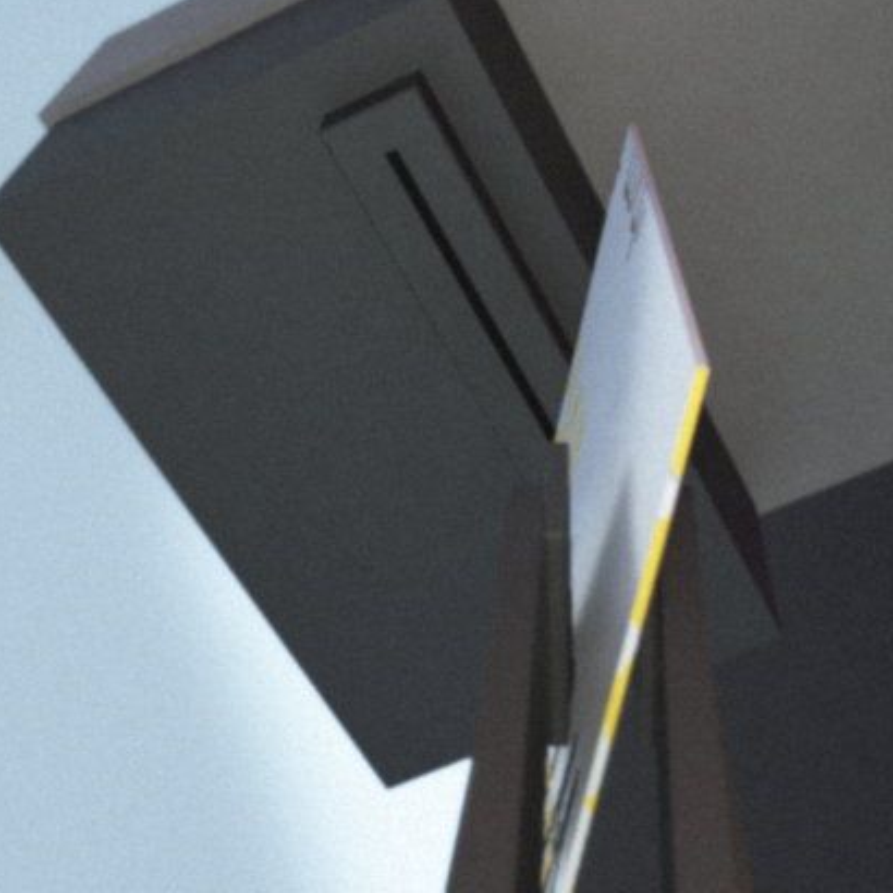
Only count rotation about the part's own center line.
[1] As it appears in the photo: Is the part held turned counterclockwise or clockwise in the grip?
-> clockwise
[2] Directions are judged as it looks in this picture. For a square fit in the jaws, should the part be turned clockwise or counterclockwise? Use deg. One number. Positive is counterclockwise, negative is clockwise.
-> +13
